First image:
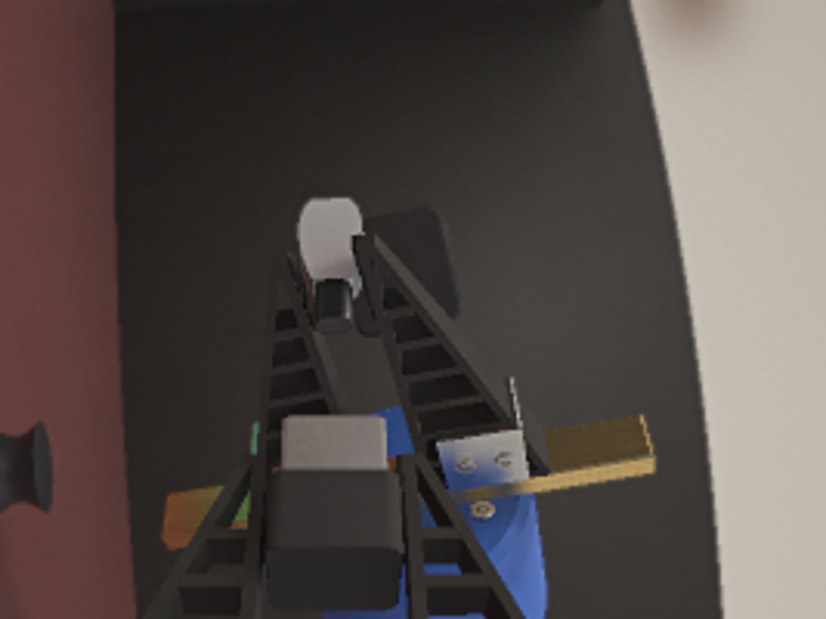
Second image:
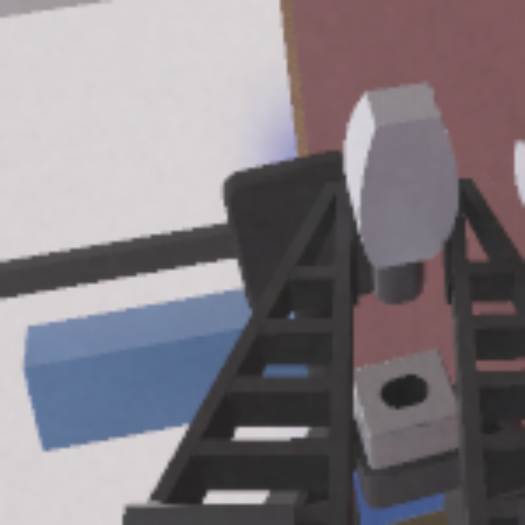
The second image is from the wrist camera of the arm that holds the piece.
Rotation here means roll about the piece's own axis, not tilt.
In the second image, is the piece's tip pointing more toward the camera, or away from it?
away

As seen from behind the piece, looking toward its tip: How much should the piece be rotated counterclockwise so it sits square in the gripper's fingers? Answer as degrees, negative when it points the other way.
-12
